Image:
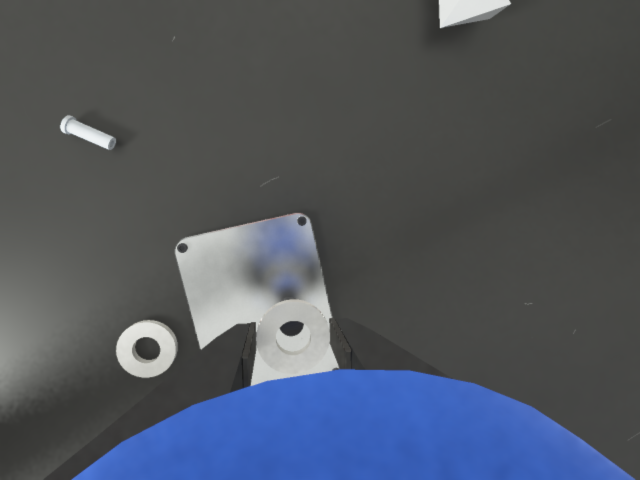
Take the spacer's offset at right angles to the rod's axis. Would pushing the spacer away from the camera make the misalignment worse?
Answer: No

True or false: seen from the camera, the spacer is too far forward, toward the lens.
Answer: True

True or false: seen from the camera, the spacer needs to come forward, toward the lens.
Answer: False
